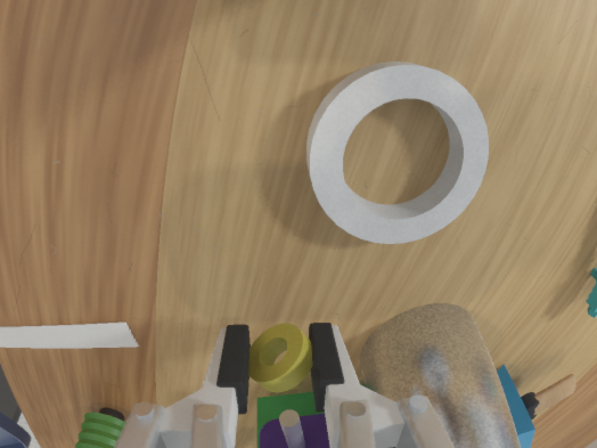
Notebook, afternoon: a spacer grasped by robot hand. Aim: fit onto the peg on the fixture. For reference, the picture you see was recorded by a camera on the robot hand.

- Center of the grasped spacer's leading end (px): [286, 363]
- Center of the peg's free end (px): [289, 418]
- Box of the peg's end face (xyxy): [279, 409, 299, 426]
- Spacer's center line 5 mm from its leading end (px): [277, 355]
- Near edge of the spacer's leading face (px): [292, 389]
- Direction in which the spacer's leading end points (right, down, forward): [0.54, 0.67, 0.51]
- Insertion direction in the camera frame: [0.14, 0.80, 0.59]
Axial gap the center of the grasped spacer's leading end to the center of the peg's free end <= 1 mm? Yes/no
No
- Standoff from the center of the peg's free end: 31 mm
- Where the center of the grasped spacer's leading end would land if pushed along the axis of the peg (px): [297, 411]
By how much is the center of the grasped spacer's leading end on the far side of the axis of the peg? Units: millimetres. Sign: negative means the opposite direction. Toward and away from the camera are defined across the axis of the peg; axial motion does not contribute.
2
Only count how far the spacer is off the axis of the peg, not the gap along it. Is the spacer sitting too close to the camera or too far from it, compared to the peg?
Too far
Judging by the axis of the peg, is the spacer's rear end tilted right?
No
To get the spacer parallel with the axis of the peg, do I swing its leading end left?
Yes
